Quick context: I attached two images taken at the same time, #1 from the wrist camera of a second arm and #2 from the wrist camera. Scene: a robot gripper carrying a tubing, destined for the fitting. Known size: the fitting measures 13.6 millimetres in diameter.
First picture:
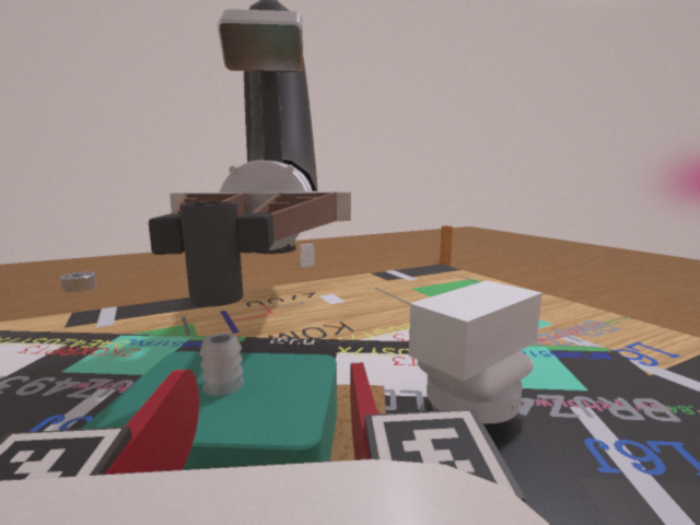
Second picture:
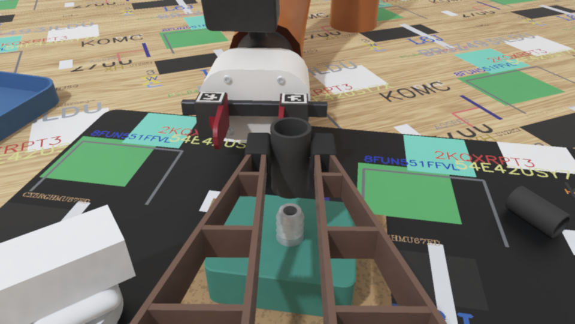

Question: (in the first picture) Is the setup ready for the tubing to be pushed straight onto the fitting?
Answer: Yes. It's lined up and straight, so push it straight on.
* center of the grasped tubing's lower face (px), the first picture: (217, 299)
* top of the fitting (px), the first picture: (219, 339)
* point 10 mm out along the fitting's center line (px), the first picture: (217, 311)
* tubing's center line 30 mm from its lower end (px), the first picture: (209, 208)
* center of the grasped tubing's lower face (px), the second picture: (290, 187)
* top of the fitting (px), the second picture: (290, 210)
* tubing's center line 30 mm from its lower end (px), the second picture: (290, 130)
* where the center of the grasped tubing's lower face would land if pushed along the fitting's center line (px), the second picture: (289, 210)
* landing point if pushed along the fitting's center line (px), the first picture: (220, 339)
